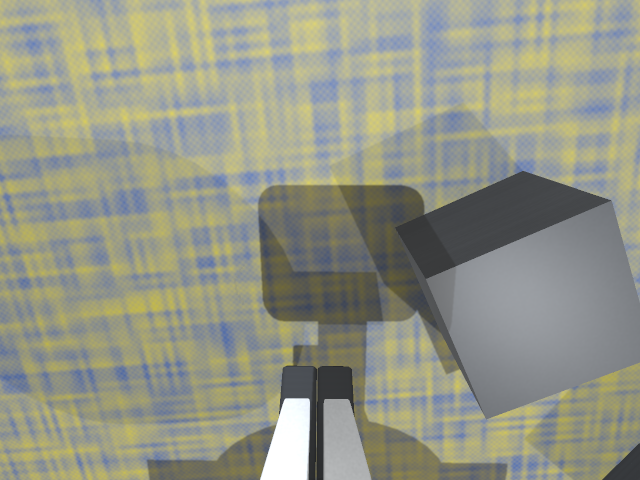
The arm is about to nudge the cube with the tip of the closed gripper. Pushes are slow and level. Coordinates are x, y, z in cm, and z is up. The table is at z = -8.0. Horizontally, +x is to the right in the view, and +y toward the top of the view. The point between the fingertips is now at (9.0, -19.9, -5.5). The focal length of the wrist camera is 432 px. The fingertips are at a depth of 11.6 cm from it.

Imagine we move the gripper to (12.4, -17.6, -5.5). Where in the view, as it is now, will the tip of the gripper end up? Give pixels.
(448, 295)

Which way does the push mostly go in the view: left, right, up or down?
right

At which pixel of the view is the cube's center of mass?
(506, 283)

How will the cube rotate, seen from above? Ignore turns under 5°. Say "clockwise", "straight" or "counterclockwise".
clockwise

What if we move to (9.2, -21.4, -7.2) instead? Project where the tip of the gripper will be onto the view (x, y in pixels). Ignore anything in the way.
(322, 383)
